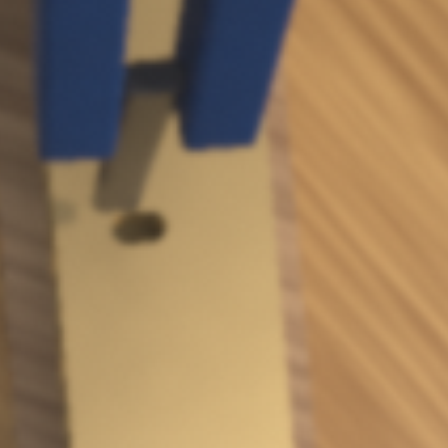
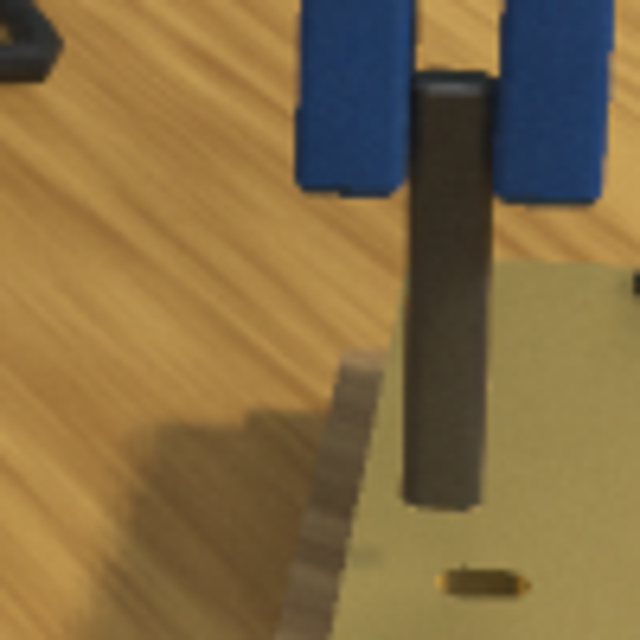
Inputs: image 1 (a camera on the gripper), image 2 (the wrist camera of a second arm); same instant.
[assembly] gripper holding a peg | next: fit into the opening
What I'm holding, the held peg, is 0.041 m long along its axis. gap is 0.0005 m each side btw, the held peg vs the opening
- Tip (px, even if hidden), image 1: (115, 199)
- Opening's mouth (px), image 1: (139, 227)
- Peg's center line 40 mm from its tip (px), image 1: (152, 80)
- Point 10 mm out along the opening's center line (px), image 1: (147, 203)
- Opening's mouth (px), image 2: (483, 583)
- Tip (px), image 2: (442, 502)
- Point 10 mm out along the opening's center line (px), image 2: (487, 487)
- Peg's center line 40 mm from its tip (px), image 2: (453, 92)
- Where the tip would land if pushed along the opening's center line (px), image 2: (440, 569)
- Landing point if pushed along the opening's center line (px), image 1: (111, 216)
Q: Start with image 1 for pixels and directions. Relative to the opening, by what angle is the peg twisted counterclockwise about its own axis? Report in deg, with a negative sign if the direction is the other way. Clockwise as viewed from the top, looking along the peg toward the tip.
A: 0
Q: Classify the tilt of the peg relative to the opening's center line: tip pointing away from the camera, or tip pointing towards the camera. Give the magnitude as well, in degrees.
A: Away, 2 deg
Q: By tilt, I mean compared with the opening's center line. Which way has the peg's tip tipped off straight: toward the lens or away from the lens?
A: Away from the lens, by 2°.
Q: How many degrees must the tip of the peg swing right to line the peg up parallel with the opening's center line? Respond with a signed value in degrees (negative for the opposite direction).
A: 1
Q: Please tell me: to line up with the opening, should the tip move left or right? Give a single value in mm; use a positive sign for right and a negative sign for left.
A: 4.4
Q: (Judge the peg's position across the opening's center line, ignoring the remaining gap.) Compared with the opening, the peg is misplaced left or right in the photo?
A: Left
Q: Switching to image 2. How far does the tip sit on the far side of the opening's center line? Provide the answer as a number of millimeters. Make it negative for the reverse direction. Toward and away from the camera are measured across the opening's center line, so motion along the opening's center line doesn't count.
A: 2.2
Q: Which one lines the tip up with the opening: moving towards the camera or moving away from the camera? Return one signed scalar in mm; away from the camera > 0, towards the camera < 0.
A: -2.2
